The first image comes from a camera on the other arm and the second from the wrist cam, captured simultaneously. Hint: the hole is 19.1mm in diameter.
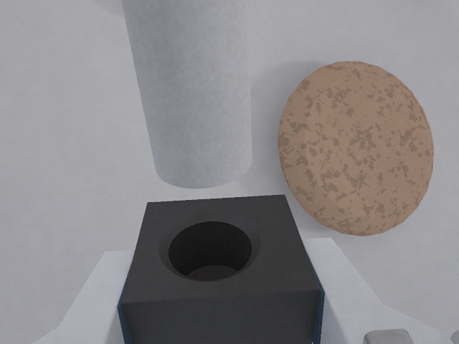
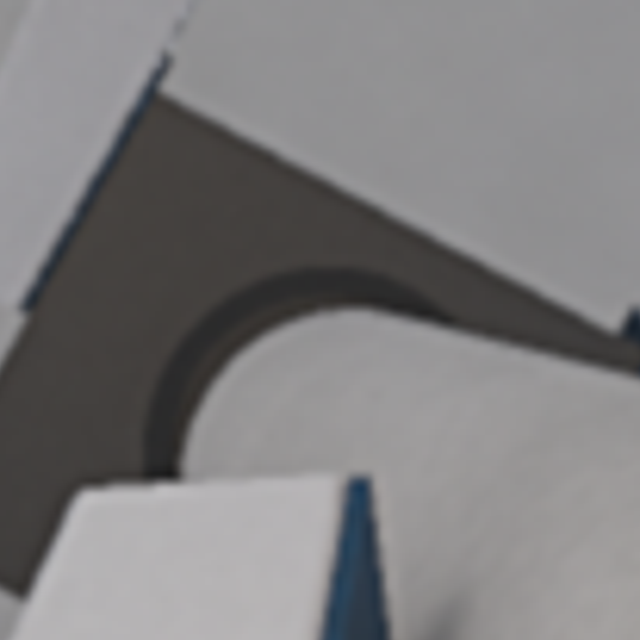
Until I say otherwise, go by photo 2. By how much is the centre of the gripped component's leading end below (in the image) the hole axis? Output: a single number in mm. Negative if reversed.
0.0

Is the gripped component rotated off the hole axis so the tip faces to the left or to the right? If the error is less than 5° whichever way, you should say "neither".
neither
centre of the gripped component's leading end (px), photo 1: [203, 161]
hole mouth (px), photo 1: [209, 241]
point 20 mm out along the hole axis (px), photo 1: [204, 164]
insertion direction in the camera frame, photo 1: [0.03, 0.87, 0.50]
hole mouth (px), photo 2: [323, 445]
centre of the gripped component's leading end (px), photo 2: [347, 475]
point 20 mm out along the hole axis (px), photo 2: [346, 473]
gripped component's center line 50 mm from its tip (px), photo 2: [488, 579]
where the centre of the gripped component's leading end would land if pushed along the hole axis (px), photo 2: [323, 445]
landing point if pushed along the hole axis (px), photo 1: [209, 241]
